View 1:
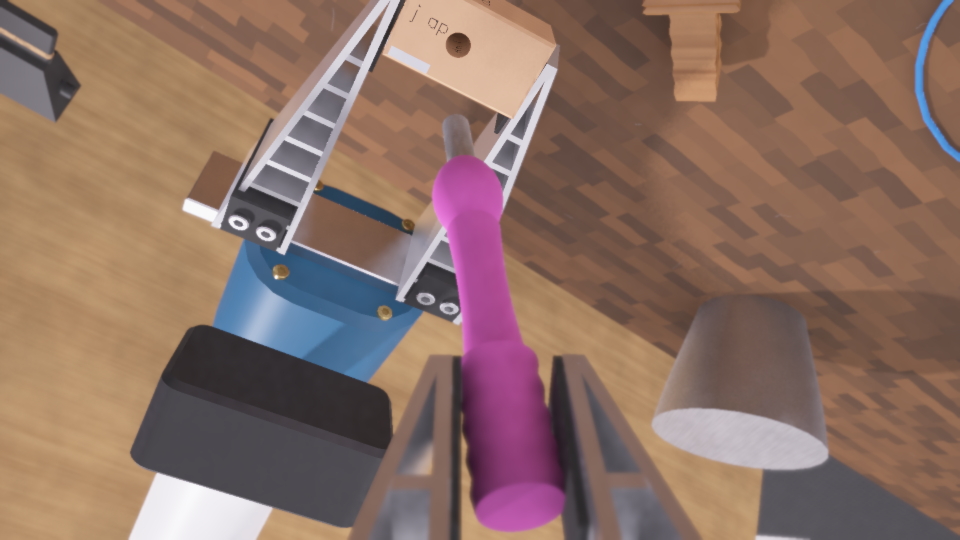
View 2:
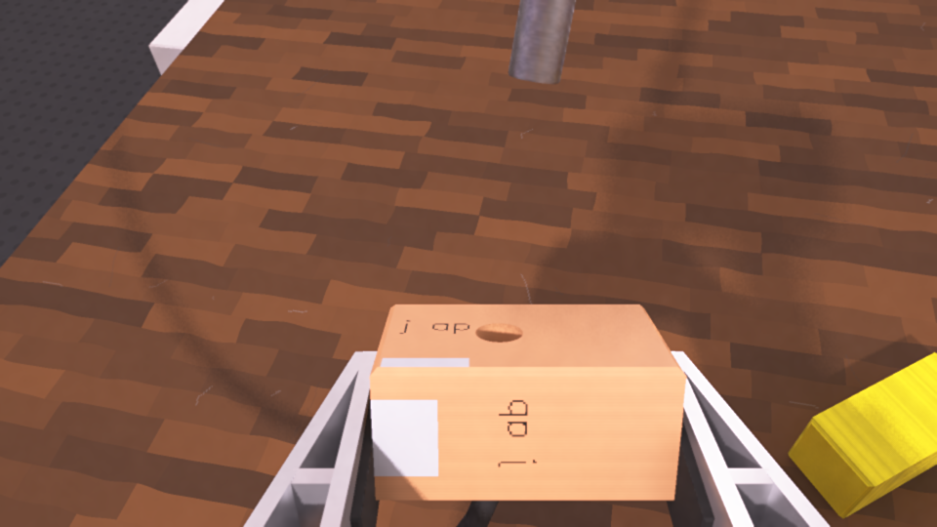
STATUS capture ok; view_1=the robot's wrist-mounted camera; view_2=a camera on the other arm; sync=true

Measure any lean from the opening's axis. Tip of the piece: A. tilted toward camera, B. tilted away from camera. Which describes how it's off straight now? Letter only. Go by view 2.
B

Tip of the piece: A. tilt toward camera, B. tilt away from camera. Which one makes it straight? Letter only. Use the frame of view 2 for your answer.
A

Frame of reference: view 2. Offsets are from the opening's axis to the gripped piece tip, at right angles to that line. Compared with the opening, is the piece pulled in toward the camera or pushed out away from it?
Pulled in

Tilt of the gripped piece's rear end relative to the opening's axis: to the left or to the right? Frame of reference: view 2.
right

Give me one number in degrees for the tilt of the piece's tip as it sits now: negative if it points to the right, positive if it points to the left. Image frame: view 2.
+9°
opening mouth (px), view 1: (458, 45)
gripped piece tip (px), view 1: (455, 125)
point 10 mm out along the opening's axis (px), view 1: (457, 60)
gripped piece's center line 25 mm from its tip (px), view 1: (468, 201)
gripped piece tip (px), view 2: (533, 79)
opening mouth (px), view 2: (499, 332)
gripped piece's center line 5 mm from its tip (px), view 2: (543, 27)
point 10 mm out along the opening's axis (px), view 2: (500, 252)
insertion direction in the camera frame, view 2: [0.00, 0.95, 0.30]
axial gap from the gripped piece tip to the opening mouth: 30 mm
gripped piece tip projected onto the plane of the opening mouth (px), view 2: (526, 352)
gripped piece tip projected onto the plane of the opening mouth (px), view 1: (458, 72)
